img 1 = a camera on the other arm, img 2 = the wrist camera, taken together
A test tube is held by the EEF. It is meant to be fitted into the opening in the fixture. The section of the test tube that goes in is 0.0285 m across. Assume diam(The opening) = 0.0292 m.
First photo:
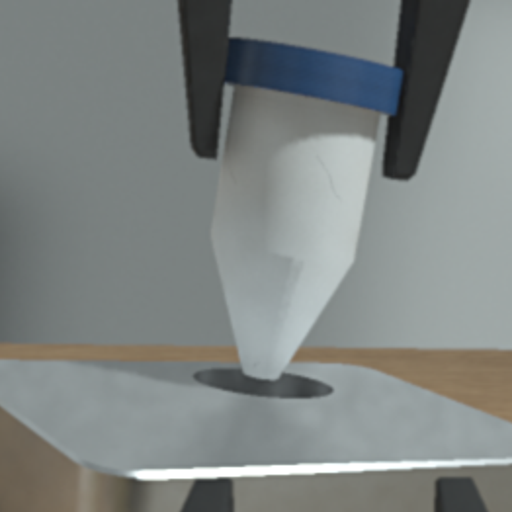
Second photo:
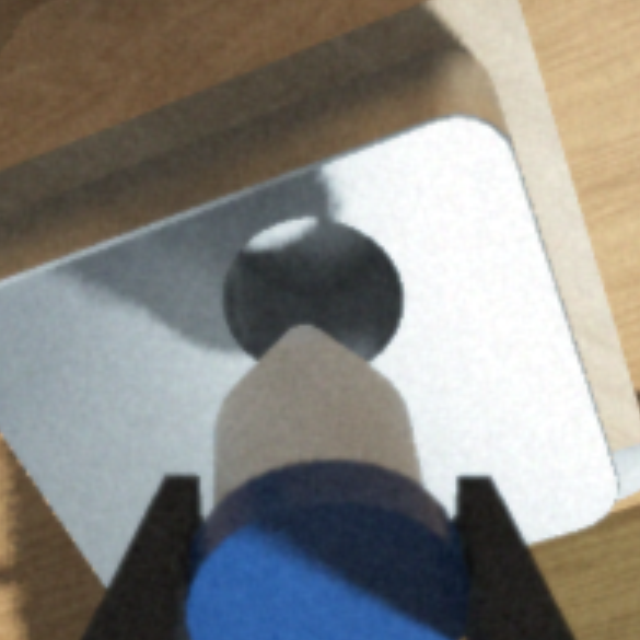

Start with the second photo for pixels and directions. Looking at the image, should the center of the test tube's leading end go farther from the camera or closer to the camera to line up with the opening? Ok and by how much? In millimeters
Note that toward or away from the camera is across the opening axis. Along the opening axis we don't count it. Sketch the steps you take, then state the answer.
The second photo: tip at (304, 344), opening at (313, 302)
The first photo: tip at (260, 375), opening at (263, 382)
Let g be the gap along the axis, d the offset away from the second photo's camera, and s the offset to the right in the second photo
s ≈ -1.4 mm
In the second photo it looks 6.6 mm out along the axis: 0.49 g + 0.87 d + 0.01 s = 6.6
In the first photo it looks 1.4 mm out along the axis: 0.98 g - 0.19 d + 0.02 s = 1.4
Solving: g = 2.6 mm, d = 6.1 mm
Answer: Closer, 6.1 mm

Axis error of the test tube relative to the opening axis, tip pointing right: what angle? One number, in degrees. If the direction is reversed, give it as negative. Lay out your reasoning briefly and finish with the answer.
Tip at (304, 344)
50 mm back along its center line: (323, 546)
If it were straight, that would be at (298, 547)
The difference has a component of 25.6 px right
At about 7.81 px/mm, that's 25.6 / 7.81 = 3.3 mm
Its rear end leans asin(3.3 / 50) = 4° that way, so its tip points left
Answer: -4

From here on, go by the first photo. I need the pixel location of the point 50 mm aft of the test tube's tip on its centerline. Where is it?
(303, 122)

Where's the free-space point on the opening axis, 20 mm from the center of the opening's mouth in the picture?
(273, 285)

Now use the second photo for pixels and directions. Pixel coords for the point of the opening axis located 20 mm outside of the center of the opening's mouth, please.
(312, 370)

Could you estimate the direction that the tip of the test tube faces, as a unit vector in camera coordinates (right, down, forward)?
[-0.07, -0.60, 0.80]

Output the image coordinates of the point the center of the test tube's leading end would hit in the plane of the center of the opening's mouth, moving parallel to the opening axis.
(304, 335)

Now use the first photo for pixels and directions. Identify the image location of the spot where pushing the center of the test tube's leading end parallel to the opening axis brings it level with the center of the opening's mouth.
(259, 388)
